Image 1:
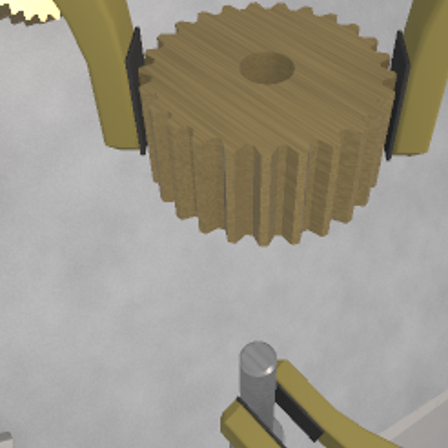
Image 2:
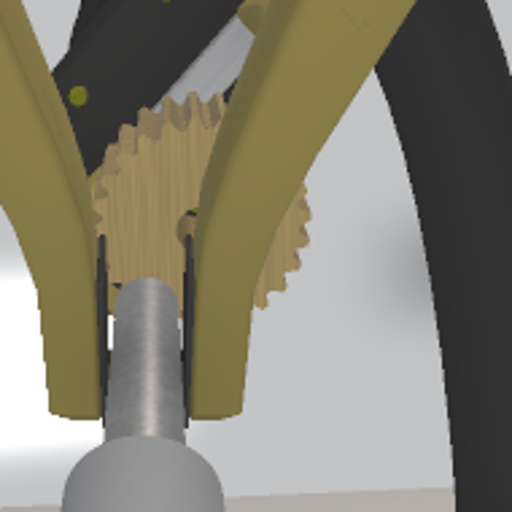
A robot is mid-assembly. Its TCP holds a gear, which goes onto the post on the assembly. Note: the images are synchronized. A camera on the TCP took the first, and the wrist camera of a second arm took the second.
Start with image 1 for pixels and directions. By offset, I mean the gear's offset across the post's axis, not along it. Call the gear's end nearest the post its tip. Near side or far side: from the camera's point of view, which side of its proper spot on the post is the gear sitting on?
Far side
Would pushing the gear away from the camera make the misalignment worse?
Yes
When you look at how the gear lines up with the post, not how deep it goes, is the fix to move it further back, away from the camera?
No
